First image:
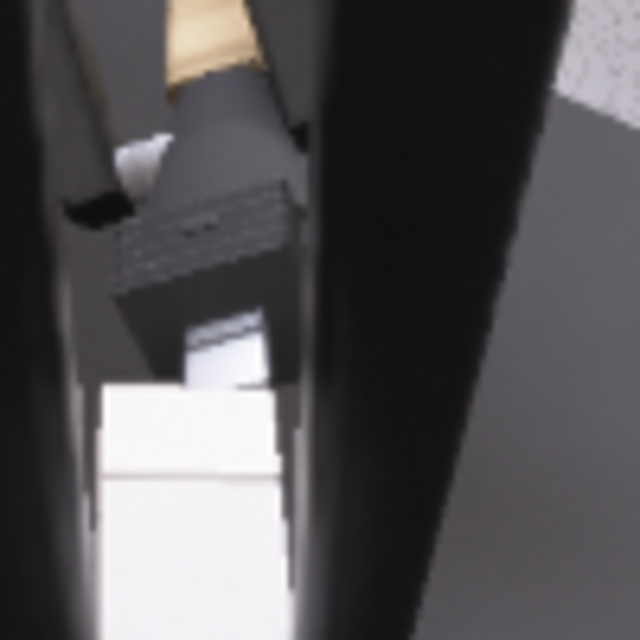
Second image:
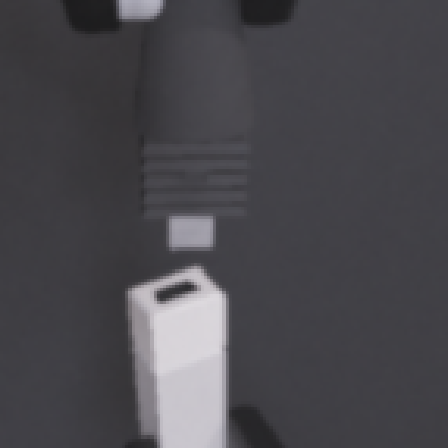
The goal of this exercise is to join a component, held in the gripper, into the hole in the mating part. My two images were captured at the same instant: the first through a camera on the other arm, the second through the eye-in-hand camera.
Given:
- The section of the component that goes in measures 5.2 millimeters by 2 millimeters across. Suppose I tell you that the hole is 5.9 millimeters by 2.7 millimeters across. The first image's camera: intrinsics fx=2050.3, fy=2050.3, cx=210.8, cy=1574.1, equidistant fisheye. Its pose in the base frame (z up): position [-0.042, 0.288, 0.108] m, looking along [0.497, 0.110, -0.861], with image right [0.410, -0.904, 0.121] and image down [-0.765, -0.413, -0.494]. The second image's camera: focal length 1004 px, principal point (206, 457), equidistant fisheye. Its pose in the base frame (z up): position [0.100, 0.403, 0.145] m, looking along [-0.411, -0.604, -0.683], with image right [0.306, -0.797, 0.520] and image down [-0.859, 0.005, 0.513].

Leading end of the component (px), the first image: (230, 400)
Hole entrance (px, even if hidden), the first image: (183, 428)
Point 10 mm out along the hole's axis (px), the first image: (179, 339)
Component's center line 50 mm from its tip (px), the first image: (224, 48)
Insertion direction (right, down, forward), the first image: [0.03, 0.93, -0.36]
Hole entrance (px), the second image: (175, 291)
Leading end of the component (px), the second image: (190, 243)
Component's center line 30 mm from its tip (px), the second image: (194, 21)
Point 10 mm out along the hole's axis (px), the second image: (172, 225)
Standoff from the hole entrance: 5.3 mm
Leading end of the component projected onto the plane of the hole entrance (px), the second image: (192, 277)
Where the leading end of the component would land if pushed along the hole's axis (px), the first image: (233, 448)

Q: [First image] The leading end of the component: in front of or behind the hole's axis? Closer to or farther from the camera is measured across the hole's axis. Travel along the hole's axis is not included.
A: Behind

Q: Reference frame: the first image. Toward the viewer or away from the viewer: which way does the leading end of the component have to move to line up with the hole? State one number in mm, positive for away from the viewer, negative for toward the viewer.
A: -1.9

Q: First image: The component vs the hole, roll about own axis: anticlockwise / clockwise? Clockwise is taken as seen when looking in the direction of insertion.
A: Clockwise

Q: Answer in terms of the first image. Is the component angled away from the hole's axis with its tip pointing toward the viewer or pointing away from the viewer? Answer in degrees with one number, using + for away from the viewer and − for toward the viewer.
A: 1

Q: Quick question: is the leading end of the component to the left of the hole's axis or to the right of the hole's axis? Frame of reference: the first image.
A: Right

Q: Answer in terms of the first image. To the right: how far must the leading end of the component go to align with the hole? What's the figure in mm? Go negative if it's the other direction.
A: -3.0

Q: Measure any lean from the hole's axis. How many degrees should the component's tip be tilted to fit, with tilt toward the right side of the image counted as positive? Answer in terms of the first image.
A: 2°

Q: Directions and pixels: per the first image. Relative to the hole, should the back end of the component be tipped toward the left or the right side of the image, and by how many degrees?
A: Toward the left side, 2 degrees
